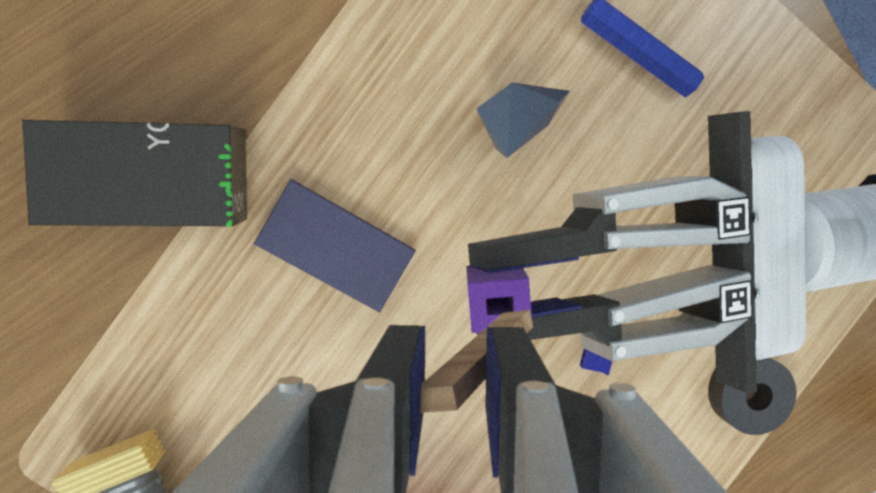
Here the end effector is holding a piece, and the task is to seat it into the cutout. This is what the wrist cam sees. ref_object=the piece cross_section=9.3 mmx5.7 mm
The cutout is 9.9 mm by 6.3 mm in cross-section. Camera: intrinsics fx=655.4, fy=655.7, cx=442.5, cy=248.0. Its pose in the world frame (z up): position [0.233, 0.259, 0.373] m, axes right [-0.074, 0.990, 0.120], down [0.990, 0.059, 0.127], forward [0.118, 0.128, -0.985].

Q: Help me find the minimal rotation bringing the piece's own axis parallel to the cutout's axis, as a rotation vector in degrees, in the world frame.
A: [-20, -3, 0]
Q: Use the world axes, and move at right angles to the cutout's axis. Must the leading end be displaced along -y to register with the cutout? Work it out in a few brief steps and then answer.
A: Move right ≈ -4.4 mm, along [-0.07, 0.99, 0.14]
Move toward the bottom of the picture ≈ 0.3 mm, along [1.00, 0.08, -0.01]
y: -4.4 × 0.99 + 0.3 × 0.08 = -4.3 mm
Final answer: Yes
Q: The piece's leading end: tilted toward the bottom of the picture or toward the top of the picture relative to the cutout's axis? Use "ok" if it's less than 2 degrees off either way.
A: ok
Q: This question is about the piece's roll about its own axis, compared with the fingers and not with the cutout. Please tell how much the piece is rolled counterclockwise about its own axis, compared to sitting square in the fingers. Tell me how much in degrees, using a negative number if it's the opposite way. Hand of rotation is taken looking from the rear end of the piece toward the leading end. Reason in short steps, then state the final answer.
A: Across its leading end, its midline runs from (516, 311) to (519, 328)
Square in the fingers, that would run from (517, 311) to (517, 328)
So it's rolled about 13° counterclockwise
Final answer: +13
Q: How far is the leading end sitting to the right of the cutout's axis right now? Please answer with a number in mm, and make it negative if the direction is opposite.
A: +4.4
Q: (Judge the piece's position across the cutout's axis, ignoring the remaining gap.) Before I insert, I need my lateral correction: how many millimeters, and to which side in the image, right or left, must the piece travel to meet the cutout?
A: 4.4 mm, left
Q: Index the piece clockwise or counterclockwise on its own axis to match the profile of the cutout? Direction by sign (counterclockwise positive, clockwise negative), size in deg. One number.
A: -7
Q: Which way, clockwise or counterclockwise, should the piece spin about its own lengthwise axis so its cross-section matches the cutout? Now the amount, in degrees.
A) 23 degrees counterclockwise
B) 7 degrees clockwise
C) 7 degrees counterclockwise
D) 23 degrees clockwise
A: B
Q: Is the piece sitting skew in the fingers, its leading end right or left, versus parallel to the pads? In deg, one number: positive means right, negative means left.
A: +20
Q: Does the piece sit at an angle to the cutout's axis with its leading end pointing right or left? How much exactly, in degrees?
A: 20 degrees right
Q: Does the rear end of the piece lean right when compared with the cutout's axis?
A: No
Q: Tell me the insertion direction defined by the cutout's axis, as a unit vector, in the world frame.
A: [-0.02, 0.14, -0.99]
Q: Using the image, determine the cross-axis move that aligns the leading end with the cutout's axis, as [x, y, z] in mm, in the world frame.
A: [0.6, -4.3, -0.6]
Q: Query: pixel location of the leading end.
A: (517, 319)
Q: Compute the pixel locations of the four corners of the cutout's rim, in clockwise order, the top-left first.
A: (485, 298), (513, 296), (514, 313), (487, 315)
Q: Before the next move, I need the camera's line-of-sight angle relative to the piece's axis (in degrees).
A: 21
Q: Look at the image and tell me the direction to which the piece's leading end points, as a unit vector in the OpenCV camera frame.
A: [0.36, -0.15, 0.92]
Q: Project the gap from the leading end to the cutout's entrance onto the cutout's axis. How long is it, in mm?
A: Hard to tell from nearly end-on: roughly 2 to 27 mm. A look from the side would help.
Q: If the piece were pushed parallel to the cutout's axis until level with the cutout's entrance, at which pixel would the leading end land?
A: (512, 305)
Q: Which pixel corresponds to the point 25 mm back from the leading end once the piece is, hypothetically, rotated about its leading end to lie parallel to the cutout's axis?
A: (525, 340)
